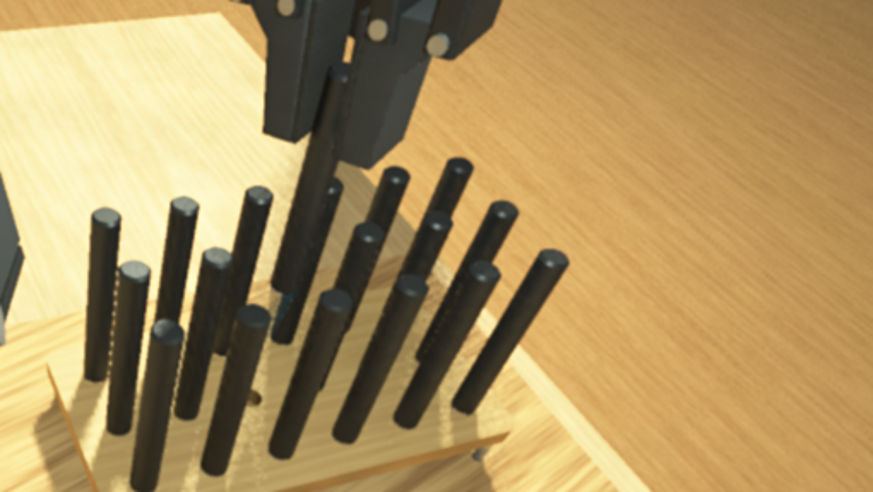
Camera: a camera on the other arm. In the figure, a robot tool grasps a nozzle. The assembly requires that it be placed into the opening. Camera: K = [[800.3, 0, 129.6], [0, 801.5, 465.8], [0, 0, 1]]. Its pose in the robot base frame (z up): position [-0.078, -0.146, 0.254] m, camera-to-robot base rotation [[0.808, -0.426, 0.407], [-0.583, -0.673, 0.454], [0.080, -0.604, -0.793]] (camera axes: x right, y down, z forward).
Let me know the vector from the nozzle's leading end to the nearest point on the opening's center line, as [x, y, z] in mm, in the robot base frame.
[-1.6, -0.7, 0.0]
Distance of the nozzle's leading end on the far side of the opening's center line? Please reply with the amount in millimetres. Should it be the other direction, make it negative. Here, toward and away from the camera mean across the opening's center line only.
1.7
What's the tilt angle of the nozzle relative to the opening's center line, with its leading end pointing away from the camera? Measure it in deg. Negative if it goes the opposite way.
0
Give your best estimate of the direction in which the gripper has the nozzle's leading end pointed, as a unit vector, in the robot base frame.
[0.01, 0.00, -1.00]
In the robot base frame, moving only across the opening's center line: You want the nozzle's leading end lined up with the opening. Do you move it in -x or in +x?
-x
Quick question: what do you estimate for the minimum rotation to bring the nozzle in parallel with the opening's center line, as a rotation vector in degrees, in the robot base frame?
[0, 0, 0]
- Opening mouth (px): x=250, y=397
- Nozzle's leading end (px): x=269, y=336
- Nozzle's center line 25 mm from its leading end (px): x=285, y=283
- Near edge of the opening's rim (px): x=247, y=406
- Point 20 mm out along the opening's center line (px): x=260, y=362
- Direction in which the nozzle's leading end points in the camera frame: [-0.08, 0.60, 0.80]
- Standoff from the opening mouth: 31.8 mm
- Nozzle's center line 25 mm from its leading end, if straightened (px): x=285, y=282
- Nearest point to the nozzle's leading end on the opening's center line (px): x=267, y=339
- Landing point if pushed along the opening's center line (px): x=251, y=395
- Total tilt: 0°
